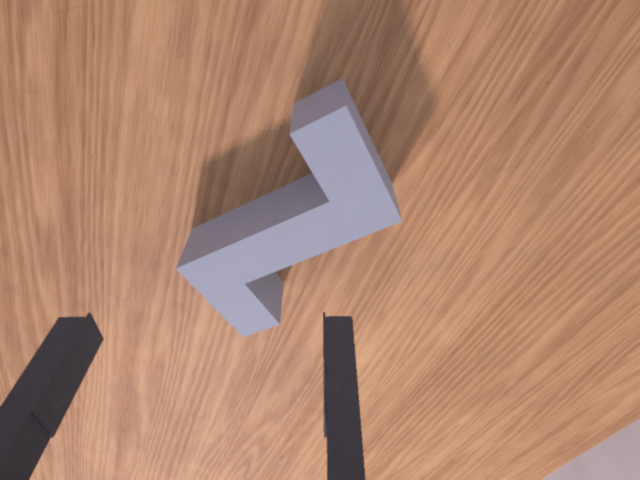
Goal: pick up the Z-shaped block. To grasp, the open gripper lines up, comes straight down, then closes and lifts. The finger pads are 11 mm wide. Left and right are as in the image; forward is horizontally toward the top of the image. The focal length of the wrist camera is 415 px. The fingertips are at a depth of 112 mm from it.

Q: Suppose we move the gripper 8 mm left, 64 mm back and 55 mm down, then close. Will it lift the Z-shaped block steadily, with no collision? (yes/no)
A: no
